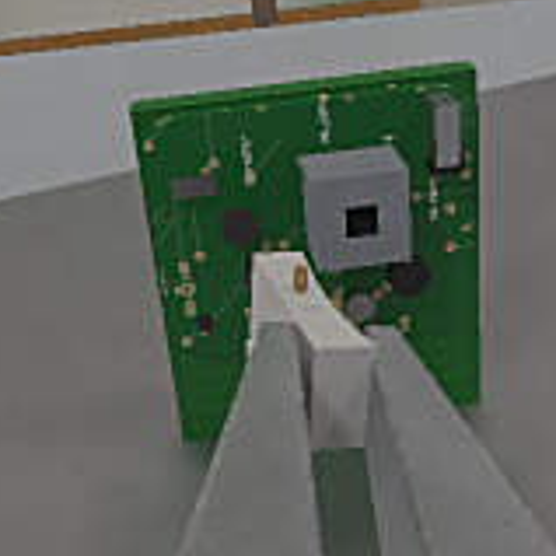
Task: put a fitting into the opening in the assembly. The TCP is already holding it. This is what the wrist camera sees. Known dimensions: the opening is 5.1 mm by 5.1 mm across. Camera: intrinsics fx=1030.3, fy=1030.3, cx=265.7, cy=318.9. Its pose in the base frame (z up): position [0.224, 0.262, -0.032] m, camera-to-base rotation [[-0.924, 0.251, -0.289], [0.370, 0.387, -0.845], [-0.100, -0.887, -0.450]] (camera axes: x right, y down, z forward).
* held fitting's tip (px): [259, 268]
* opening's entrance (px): [362, 221]
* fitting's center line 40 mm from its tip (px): [326, 374]
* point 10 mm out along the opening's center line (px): [373, 245]
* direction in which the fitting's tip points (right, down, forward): [-0.21, -0.37, 0.91]
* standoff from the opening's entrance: 2.9 mm
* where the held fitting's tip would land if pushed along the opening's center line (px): [257, 261]
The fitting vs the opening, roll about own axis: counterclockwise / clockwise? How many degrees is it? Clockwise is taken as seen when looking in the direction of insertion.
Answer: Can't tell exactly from this view: probably between 33° clockwise and 2° clockwise. A closer look or another angle would help.
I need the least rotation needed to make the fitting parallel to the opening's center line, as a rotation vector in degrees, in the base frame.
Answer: [-3, 1, -7]
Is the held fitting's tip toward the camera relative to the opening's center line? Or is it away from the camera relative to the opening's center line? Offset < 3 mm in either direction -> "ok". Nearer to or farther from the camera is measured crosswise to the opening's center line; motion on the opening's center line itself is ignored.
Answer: ok
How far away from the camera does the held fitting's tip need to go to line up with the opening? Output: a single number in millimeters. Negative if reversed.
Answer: -0.6
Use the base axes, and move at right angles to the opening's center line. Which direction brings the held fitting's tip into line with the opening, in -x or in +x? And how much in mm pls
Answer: -x, 16.4 mm
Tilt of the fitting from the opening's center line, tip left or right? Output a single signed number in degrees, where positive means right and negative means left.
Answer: -8
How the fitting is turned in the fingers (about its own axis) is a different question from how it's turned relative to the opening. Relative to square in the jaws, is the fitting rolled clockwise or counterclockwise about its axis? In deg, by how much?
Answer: Unclear from this view: somewhere between 20° clockwise and 12° counterclockwise. I'd look again from closer, or from another side.
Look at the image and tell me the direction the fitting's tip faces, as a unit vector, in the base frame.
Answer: [-0.16, -0.98, -0.06]
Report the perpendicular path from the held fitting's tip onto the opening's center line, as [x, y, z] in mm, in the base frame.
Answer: [-16.4, 4.9, 4.4]
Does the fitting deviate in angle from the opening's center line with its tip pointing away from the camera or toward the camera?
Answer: away
